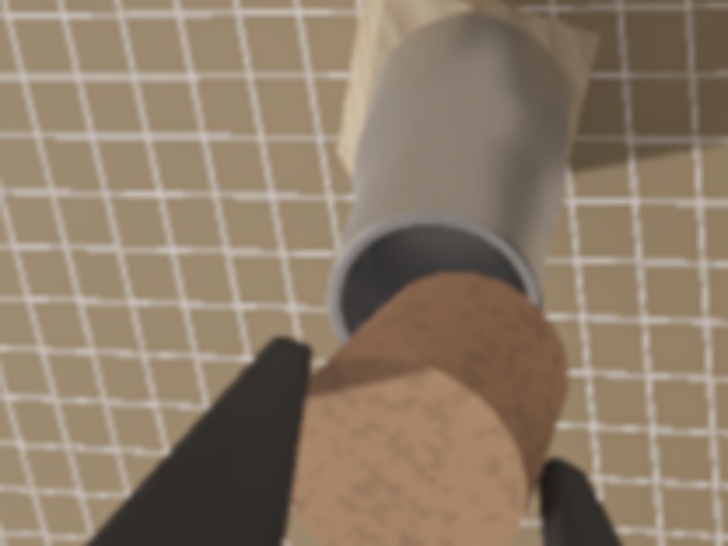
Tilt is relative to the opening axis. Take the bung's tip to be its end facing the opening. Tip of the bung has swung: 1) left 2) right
2
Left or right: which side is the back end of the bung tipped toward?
Left
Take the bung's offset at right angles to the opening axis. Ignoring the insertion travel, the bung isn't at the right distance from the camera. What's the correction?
Move it farther from the camera.
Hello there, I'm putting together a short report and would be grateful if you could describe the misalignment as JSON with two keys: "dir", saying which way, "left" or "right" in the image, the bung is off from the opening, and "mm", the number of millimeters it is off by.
{"dir": "right", "mm": 6.1}
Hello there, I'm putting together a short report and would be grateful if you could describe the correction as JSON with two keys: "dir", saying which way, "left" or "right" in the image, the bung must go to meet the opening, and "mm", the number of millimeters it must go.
{"dir": "left", "mm": 6.1}
